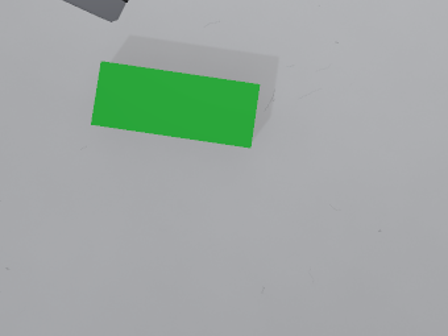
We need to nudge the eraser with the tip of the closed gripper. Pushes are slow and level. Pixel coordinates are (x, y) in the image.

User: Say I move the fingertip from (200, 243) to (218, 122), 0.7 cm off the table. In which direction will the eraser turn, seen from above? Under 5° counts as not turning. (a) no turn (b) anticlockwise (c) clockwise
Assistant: b
